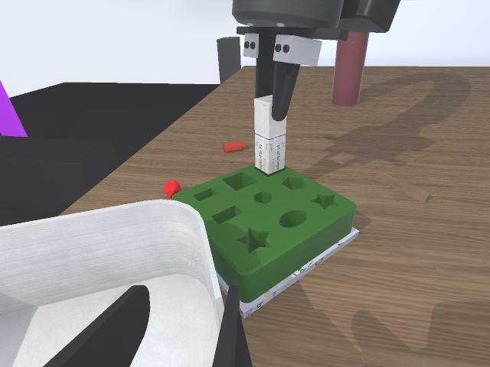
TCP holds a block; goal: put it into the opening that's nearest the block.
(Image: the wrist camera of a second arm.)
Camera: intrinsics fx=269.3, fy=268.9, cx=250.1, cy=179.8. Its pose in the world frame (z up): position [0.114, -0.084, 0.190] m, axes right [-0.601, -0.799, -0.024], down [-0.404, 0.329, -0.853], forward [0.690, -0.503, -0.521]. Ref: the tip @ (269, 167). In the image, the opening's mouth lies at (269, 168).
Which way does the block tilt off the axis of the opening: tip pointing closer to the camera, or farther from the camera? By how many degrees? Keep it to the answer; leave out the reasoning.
0.0°
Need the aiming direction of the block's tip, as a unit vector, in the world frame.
[0.00, 0.00, -1.00]
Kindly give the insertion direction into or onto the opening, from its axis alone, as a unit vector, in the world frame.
[0.00, 0.00, -1.00]
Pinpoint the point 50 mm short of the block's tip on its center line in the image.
(270, 116)
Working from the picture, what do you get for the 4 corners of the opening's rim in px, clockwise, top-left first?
(253, 167), (270, 161), (286, 169), (268, 176)
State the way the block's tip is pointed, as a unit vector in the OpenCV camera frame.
[0.02, 0.85, 0.52]
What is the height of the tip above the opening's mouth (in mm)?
1.1 mm
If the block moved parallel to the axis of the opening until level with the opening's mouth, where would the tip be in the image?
(269, 168)
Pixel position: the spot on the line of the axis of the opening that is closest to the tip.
(269, 167)
